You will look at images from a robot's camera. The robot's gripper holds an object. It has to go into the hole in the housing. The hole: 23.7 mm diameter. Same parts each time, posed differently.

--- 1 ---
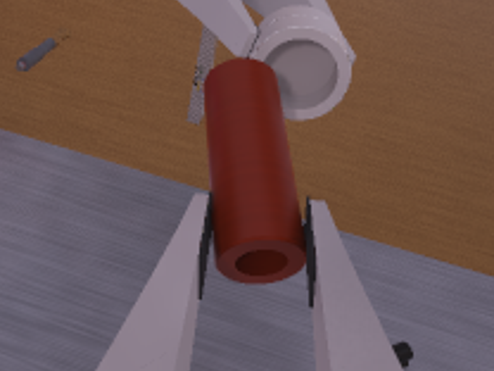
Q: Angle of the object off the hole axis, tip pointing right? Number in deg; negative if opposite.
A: -7
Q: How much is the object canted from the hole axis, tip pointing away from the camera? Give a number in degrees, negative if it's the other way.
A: -23
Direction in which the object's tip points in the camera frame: [-0.03, -0.73, 0.68]

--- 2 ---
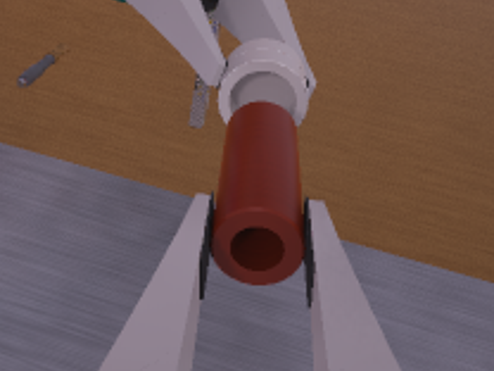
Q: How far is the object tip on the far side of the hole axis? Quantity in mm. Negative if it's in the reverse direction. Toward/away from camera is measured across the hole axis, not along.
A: 0.0
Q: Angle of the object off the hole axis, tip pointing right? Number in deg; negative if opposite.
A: 0
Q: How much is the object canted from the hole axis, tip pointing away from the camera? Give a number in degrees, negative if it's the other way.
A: 0
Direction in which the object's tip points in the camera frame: [0.13, -0.41, 0.90]

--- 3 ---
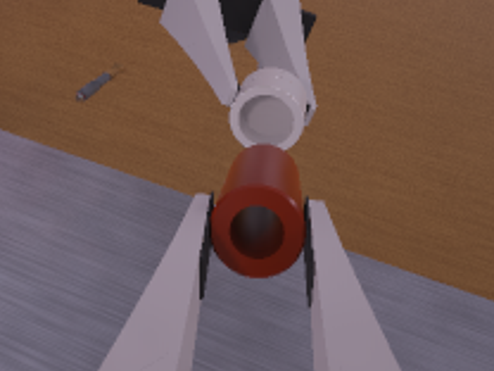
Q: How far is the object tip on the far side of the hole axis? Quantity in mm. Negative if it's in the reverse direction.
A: -10.0
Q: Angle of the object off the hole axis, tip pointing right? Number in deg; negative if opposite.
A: -1
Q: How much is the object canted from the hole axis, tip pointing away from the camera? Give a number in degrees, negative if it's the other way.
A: 17
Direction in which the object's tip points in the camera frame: [0.15, -0.10, 0.98]

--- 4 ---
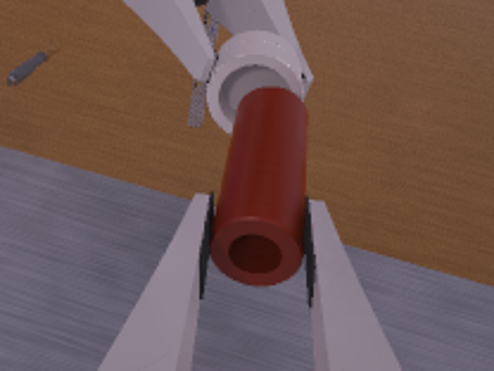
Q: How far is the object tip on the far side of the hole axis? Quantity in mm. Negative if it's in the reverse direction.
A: 1.8
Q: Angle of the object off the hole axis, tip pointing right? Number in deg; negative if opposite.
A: 3
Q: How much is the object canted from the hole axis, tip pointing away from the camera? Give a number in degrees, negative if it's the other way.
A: -7
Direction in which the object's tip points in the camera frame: [0.18, -0.52, 0.83]

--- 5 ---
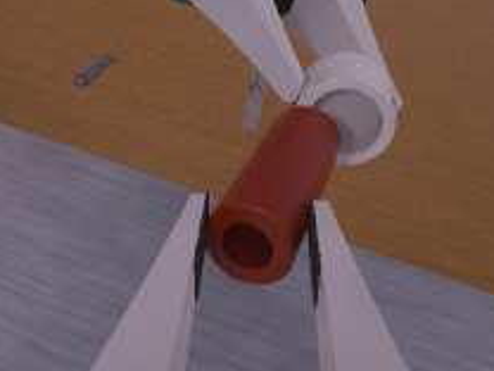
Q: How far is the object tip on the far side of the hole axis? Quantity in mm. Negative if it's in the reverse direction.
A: 1.4
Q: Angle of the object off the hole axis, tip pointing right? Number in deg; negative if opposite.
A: 10
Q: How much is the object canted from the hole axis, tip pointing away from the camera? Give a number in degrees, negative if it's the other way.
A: 1
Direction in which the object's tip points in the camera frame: [0.39, -0.38, 0.84]

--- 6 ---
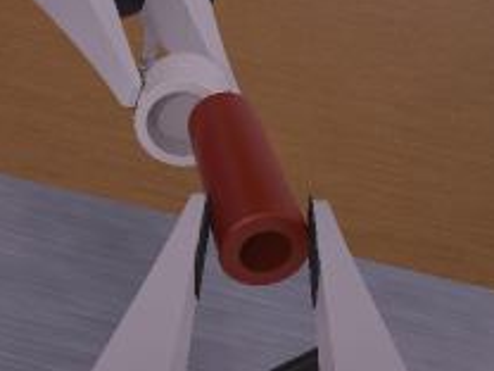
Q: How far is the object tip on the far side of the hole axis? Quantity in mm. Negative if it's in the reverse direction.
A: -3.2
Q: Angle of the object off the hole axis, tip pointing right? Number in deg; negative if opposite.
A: -9
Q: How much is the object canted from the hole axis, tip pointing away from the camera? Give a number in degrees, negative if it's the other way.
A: -3
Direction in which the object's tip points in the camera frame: [-0.12, -0.48, 0.87]

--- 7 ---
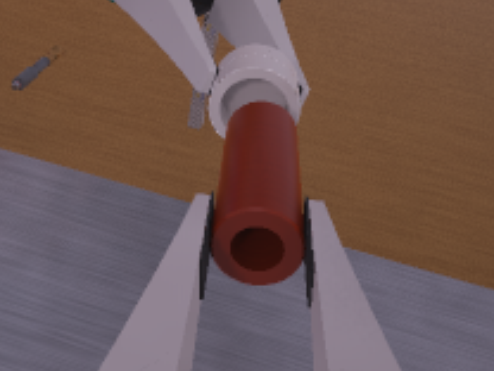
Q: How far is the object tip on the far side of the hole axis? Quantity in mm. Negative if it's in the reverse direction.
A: -0.4
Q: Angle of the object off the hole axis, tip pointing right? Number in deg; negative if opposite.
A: 0
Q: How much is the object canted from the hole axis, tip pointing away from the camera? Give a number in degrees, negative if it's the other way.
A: 0
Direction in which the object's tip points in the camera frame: [0.13, -0.41, 0.90]

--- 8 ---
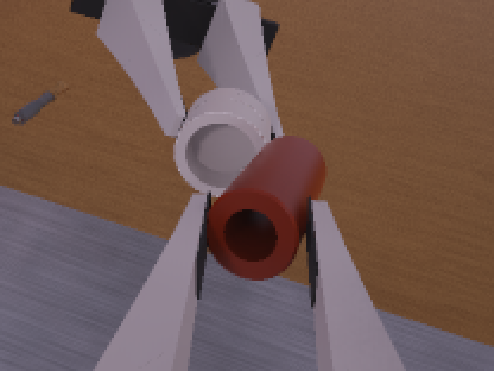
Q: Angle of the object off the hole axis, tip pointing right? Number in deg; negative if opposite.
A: 10
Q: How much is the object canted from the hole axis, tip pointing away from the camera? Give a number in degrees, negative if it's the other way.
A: 10
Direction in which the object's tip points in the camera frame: [0.31, -0.16, 0.94]
